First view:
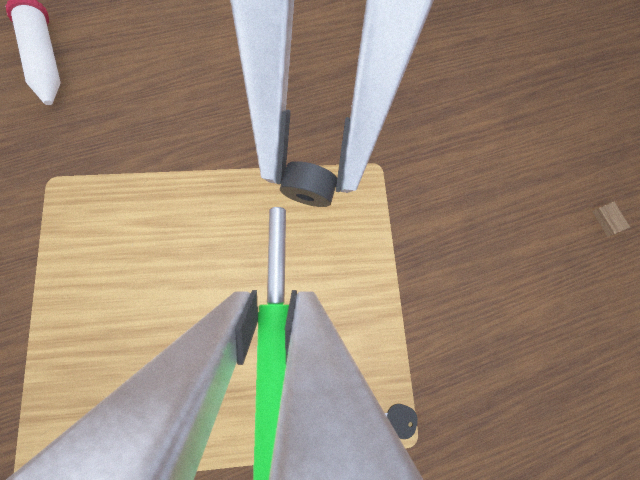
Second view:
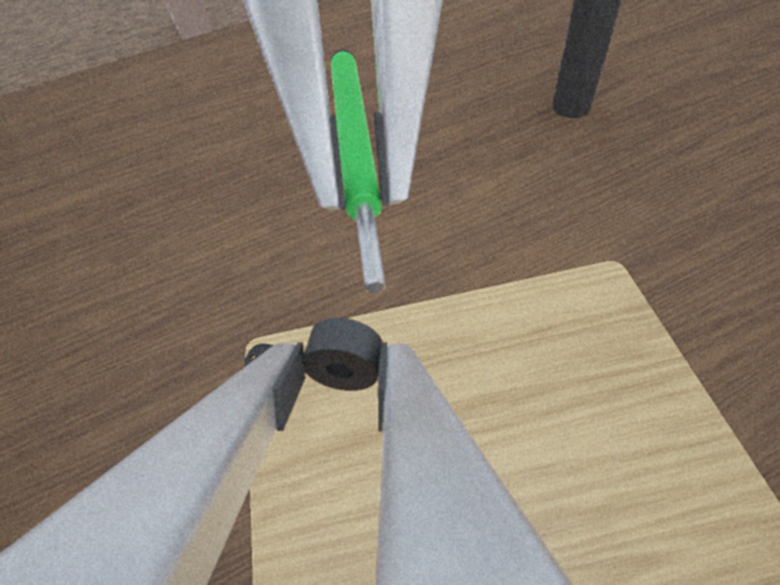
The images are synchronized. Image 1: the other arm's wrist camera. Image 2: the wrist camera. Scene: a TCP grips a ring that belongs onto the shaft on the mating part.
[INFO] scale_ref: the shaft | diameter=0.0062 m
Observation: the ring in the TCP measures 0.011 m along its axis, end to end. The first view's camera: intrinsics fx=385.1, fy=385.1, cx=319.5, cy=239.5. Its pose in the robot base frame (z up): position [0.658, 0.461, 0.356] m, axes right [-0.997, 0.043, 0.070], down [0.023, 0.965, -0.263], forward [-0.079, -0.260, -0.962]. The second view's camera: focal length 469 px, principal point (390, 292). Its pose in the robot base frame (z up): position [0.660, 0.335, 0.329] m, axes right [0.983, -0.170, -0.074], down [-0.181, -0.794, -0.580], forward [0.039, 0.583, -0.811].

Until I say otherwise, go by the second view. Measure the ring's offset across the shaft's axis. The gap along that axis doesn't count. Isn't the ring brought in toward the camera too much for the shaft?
No
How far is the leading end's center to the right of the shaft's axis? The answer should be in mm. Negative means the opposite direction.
-10
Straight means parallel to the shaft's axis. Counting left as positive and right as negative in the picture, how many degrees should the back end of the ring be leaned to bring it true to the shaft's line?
-15°
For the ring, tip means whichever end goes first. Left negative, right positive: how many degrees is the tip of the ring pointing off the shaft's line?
15°
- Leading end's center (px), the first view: (305, 197)
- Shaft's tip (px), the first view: (277, 208)
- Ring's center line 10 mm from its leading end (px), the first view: (311, 174)
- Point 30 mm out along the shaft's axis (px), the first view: (279, 132)
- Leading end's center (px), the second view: (347, 339)
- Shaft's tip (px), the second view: (375, 287)
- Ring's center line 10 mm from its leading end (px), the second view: (340, 369)
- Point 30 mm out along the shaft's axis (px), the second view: (388, 381)
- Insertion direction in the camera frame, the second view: [-0.13, -0.75, 0.64]
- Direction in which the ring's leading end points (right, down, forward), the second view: [0.14, -0.75, 0.65]
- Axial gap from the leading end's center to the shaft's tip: 8 mm
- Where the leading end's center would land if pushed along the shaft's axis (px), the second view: (345, 317)
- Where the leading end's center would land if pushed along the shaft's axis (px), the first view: (304, 217)
